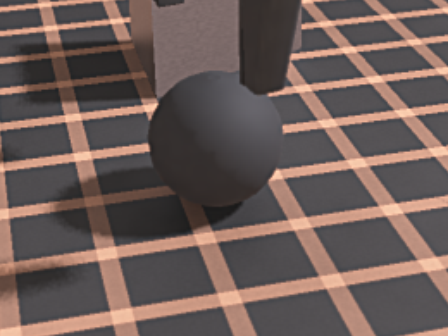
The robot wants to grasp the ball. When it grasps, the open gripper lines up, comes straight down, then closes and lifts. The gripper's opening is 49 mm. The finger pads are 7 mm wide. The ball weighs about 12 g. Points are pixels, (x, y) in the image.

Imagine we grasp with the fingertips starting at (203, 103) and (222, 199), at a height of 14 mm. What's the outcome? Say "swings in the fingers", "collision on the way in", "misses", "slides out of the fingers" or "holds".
holds
